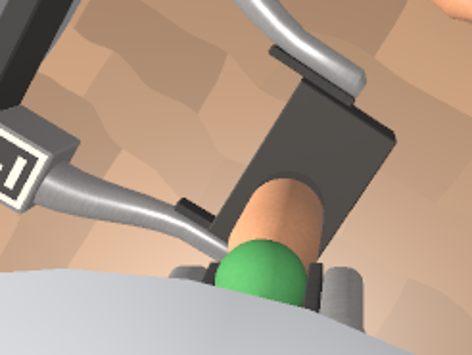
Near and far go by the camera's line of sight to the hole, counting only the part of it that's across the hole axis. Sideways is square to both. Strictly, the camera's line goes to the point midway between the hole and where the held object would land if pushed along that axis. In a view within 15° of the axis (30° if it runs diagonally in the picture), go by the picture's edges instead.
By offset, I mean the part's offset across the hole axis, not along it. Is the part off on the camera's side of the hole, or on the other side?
the camera's side

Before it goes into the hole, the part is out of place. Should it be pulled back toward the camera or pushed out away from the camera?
Pushed out
